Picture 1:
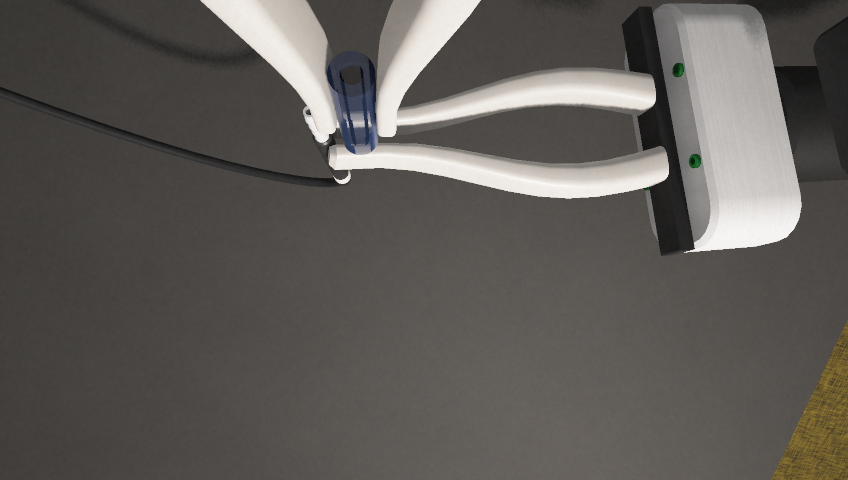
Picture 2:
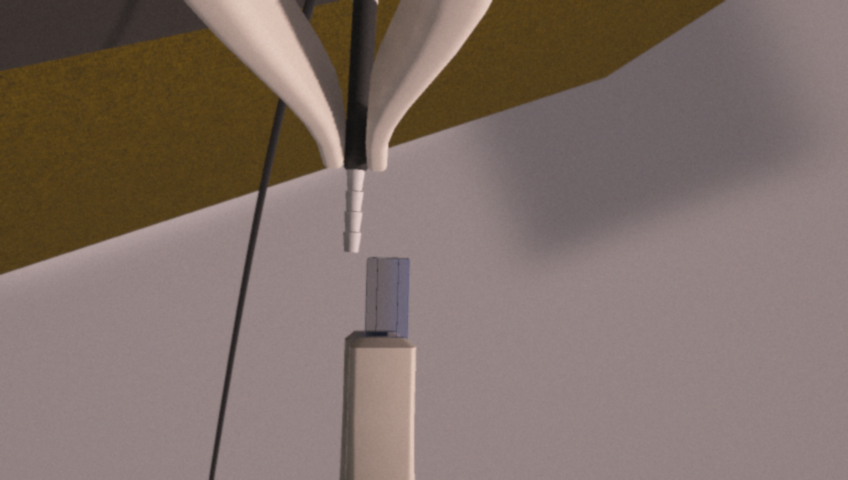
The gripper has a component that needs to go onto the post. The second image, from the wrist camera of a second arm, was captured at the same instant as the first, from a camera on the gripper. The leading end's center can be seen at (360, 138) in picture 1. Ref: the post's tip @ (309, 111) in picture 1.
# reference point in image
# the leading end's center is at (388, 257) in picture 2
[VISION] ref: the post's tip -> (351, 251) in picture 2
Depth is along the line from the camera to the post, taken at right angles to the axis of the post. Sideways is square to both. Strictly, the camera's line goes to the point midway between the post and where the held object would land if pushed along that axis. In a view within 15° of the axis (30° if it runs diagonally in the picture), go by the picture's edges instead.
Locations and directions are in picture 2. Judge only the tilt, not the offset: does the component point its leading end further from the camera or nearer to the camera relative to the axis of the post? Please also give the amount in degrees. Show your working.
Leading end at (388, 257)
10 mm back along its center line: (387, 299)
If it were straight, that would be at (385, 299)
The difference has a component of 0.3 px nearer to the camera
At about 0.48 px/mm, that's 0.3 / 0.48 = 0.6 mm
Its rear end leans asin(0.6 / 10) = 3° that way, so its leading end points further from the camera
Final answer: Further, 3°

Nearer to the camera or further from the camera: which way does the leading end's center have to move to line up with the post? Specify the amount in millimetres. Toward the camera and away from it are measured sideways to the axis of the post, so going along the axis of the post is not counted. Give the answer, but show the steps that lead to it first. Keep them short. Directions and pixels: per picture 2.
Picture 2: leading end at (388, 257), post at (351, 251)
Picture 1: leading end at (360, 138), post at (309, 111)
Let g be the gap along the axis, d the offset away from picture 2's camera, and s the offset to the right in picture 2
s ≈ 9.3 mm
In picture 2 it looks 1.0 mm out along the axis: 1.0 g - 0.03 d = 1.0
In picture 1 it looks 9.5 mm across the axis (right is positive): -0.92 d - 0.4 s = 9.5
Solving: g = 0.6 mm, d = -14.4 mm
Final answer: Further, 14.4 mm

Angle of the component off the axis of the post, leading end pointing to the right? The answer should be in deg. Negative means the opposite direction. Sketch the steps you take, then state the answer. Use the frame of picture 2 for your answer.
Leading end at (388, 257)
10 mm back along its center line: (387, 299)
If it were straight, that would be at (385, 299)
The difference has a component of 1.2 px to the right
At about 4.19 px/mm, that's 1.2 / 4.19 = 0.3 mm
Its rear end leans asin(0.3 / 10) = 2° that way, so its leading end points to the left
Final answer: -2

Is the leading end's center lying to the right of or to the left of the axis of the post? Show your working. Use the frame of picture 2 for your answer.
Leading end at (388, 257), post at (351, 251)
Gap along the axis ≈ 0.5 mm
Pushed straight on, it lands at (388, 255)
Its miss has a component of 37.4 px to the right
Scale that way ≈ 4.01 px/mm
Offset = 37.4 / 4.01 = 9.3 mm
Final answer: Right

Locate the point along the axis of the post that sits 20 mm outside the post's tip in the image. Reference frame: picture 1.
(294, 82)

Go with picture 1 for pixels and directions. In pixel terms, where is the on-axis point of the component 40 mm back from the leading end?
(352, 83)

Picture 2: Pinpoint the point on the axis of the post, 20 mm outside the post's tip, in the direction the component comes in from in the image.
(346, 328)

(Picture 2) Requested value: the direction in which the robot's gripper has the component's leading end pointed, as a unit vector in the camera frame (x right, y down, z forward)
[0.02, -1.00, 0.05]

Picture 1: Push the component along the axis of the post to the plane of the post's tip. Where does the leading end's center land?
(360, 138)
